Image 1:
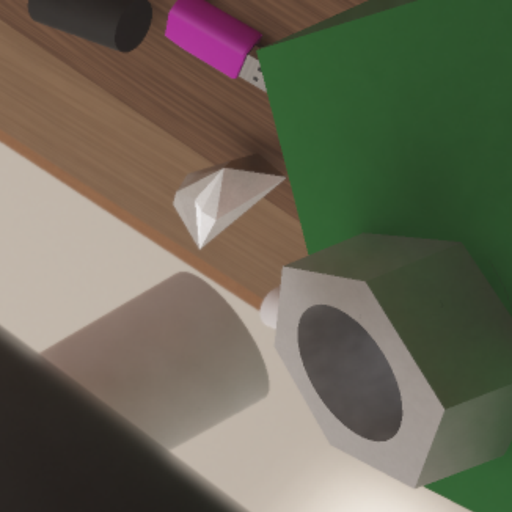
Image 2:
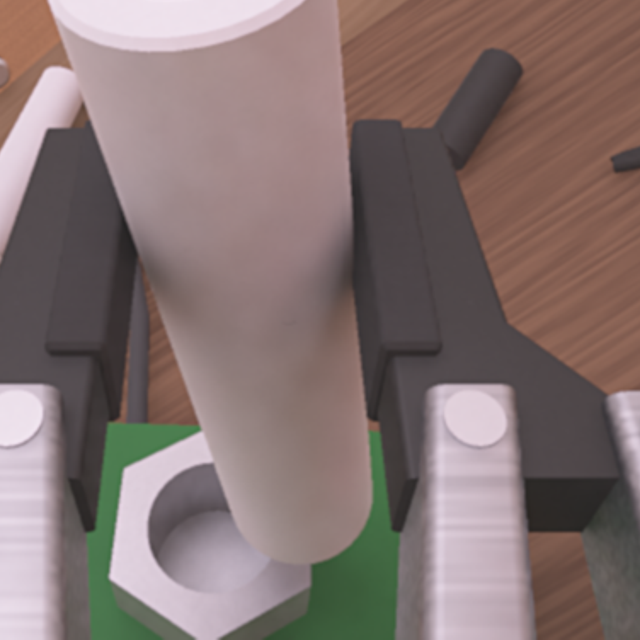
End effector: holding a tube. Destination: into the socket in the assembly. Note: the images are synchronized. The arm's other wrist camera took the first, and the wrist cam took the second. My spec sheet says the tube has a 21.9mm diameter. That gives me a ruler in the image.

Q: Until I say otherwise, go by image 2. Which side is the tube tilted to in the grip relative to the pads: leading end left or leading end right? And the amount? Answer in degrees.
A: Right, 8°
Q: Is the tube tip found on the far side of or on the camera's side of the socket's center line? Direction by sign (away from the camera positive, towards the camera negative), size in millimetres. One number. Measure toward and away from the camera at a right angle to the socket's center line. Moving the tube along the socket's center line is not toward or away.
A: -1.5
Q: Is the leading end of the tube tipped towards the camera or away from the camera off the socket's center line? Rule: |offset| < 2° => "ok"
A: ok
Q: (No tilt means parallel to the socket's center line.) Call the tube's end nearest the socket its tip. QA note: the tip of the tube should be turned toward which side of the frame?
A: Left
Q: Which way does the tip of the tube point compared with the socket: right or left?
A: Right
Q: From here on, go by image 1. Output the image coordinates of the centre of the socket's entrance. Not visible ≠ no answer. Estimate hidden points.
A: (345, 372)
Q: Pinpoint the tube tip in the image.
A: (217, 336)
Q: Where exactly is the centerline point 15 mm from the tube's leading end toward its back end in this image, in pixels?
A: (125, 388)
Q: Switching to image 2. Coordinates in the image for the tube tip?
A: (300, 491)
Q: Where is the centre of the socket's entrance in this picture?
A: (213, 524)
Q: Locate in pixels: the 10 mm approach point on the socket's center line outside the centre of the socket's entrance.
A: (211, 498)
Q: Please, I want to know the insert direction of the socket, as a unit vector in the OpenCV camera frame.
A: [0.00, 0.69, 0.72]
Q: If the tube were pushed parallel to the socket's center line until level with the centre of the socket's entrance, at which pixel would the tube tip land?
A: (295, 535)
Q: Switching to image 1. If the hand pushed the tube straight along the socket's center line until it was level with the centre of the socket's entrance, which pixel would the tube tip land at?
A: (330, 289)
